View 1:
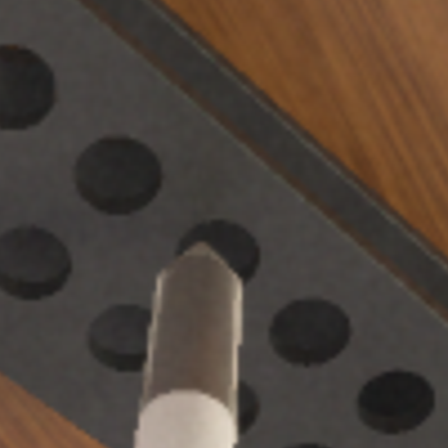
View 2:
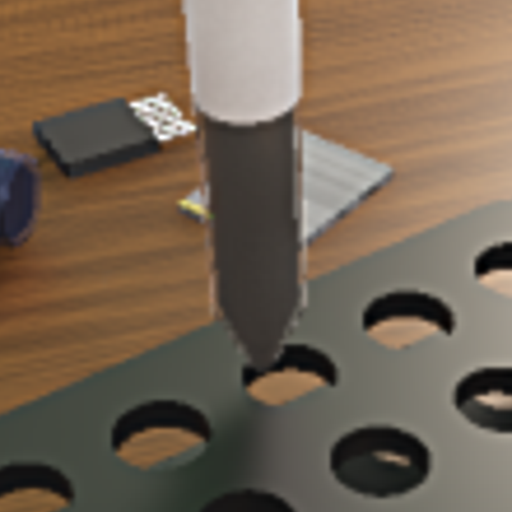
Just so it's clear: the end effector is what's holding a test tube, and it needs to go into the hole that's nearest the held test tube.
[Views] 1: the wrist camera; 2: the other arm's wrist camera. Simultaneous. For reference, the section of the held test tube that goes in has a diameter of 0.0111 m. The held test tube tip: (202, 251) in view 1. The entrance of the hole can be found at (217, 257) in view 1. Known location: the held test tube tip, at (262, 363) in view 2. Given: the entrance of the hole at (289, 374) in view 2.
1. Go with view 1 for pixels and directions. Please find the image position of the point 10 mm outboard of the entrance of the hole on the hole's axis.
(220, 297)
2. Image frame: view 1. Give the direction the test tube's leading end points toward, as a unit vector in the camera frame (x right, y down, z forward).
[0.06, -0.64, 0.77]
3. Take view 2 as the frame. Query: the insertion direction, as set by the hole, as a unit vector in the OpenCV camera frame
[0.01, 0.75, 0.66]
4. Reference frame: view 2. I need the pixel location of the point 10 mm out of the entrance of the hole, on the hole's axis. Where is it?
(288, 310)
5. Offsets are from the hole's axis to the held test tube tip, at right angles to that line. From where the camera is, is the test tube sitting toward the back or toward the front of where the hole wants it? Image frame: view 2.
front
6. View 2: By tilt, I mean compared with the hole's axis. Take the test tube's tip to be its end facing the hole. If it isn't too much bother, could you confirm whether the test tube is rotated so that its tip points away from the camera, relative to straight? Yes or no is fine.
Yes
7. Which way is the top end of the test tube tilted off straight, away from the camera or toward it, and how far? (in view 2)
Toward the camera, 4 degrees
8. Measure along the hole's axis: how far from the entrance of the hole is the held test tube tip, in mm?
3.2 mm
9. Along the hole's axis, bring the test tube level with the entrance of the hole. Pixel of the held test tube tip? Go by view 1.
(201, 239)
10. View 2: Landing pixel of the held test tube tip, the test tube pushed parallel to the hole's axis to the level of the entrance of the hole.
(262, 383)
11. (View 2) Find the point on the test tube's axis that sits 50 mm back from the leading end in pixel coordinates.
(241, 1)
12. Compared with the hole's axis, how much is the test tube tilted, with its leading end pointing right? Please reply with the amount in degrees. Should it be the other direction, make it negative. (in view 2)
1
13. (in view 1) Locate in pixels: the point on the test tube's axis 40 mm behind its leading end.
(186, 432)
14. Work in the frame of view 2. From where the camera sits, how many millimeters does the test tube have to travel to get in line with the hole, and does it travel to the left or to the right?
3.3 mm, to the right
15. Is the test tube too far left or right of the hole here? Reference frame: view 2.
left
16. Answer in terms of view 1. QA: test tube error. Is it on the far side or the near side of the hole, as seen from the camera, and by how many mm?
Near side, 3.0 mm
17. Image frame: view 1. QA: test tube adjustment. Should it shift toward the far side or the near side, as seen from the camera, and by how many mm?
Far side, 3.0 mm
